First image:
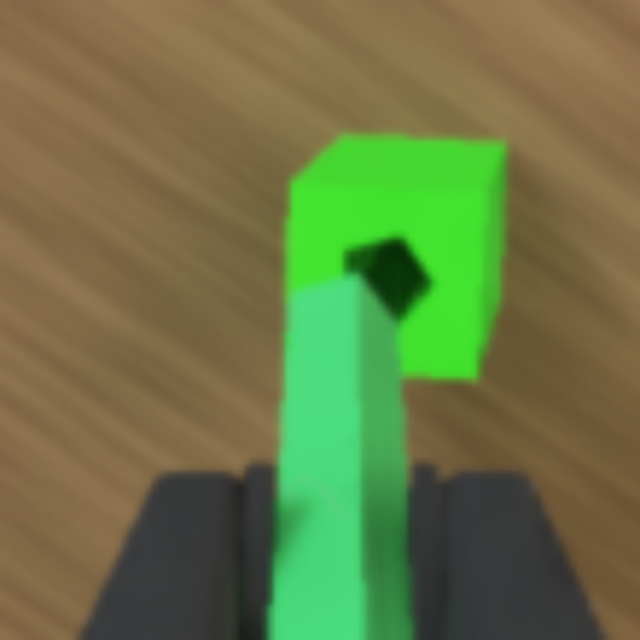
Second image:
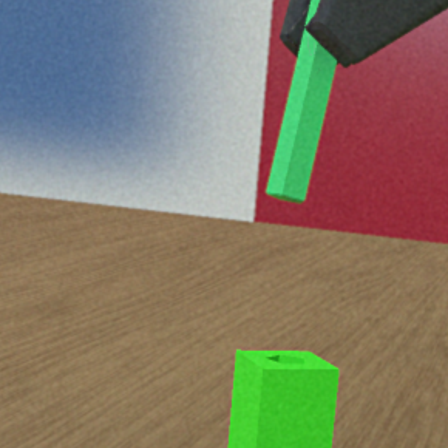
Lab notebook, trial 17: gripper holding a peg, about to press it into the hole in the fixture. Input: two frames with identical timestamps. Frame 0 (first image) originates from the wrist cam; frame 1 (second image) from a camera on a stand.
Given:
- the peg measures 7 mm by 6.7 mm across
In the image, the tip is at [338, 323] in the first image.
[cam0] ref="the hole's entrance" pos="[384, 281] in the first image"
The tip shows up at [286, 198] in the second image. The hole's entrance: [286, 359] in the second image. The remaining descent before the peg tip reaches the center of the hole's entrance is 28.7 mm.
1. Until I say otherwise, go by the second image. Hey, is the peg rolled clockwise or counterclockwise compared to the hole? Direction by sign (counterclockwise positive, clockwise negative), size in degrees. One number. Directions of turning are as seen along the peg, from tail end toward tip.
1
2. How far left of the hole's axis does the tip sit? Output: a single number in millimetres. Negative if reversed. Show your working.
Tip at [286, 198], hole at [286, 359]
Gap along the axis ≈ 28.7 mm
Pushed straight in, it lands at [271, 359]
Its miss has a component of 15.2 px left
Scale that way ≈ 5.59 px/mm
Offset = 15.2 / 5.59 = 2.7 mm
=> 2.7
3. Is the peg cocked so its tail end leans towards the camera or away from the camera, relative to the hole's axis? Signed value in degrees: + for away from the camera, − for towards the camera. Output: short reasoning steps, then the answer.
If it were straight, the peg would be seen about 86° from end-on
It's seen about 97° from end-on
Its tail end leans 97 - 86 = 11° away from the camera, so its tip points towards the camera
=> 11
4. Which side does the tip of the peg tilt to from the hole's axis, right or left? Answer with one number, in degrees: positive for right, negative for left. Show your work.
Tip at [286, 198]
20 mm back along its center line: [312, 87]
If it were straight, that would be at [296, 82]
The difference has a component of 15.9 px right
At about 5.78 px/mm, that's 15.9 / 5.78 = 2.8 mm
Its tail end leans asin(2.8 / 20) = 8° that way, so its tip points left
=> -8
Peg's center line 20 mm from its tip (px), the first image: [337, 475]
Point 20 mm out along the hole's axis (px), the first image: [350, 338]
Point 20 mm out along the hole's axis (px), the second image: [297, 249]
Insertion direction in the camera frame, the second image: [-0.10, 0.98, 0.18]
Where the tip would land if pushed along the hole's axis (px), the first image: [388, 245]
